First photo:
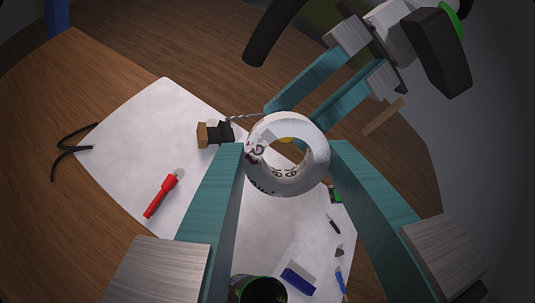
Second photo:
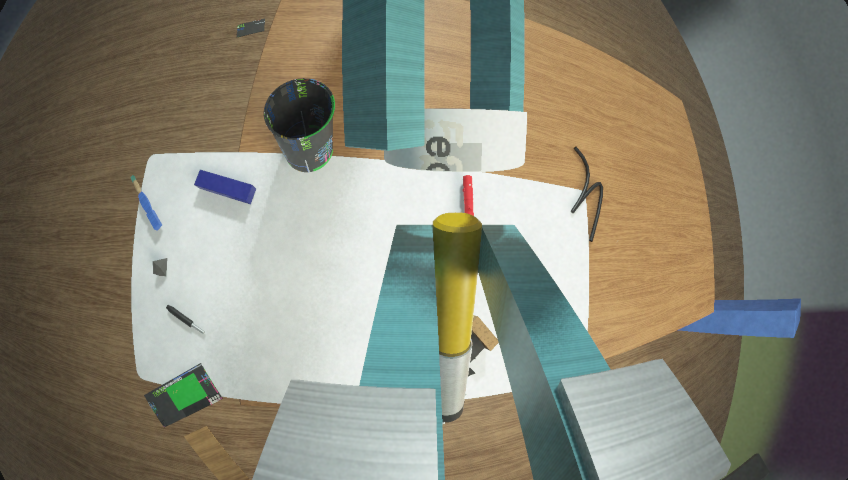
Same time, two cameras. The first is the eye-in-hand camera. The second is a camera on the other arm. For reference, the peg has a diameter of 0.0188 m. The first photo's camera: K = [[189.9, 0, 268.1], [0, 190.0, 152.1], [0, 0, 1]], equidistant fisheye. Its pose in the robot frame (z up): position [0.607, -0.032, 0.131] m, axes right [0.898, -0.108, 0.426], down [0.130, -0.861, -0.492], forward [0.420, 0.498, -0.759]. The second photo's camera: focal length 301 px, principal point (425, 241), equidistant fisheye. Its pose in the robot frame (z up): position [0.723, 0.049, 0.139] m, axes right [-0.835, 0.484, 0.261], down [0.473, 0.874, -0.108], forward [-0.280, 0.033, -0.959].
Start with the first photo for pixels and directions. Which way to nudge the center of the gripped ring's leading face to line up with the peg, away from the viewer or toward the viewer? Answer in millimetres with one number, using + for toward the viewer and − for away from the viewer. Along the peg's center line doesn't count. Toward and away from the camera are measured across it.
3.7
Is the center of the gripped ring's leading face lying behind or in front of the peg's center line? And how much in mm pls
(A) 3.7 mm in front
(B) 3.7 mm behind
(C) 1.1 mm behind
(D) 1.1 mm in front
B
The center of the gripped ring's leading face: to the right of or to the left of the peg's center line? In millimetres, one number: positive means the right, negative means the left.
-4.6
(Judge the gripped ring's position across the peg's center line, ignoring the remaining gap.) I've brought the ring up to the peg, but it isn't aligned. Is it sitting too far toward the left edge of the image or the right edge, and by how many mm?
The left edge, 4.6 mm
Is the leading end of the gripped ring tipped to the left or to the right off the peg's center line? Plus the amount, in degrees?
left, 1°
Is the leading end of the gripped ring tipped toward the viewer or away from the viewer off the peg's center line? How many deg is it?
0°
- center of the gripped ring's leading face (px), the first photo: (284, 149)
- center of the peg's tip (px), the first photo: (286, 132)
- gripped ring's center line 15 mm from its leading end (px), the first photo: (287, 159)
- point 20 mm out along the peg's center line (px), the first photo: (289, 141)
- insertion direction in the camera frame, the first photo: [-0.02, -0.41, 0.91]
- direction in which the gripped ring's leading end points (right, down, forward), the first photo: [-0.04, -0.41, 0.91]
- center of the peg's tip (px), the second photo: (457, 219)
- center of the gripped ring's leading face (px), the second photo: (454, 157)
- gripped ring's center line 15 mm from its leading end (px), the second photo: (454, 117)
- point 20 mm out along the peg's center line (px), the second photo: (459, 166)
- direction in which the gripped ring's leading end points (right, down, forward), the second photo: [0.01, 0.90, 0.43]
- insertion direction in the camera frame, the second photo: [0.00, 0.91, 0.42]
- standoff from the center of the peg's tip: 22.2 mm
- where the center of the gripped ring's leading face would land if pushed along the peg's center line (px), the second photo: (452, 213)
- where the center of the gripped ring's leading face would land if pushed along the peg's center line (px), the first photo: (281, 138)
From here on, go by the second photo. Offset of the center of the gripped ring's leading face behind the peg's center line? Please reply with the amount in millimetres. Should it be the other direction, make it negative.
5.6
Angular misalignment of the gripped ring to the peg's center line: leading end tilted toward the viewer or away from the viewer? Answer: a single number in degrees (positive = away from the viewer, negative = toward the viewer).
1
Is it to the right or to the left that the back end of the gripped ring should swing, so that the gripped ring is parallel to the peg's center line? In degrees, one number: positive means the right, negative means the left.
1
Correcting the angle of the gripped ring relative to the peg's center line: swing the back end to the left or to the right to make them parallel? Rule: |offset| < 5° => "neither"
neither
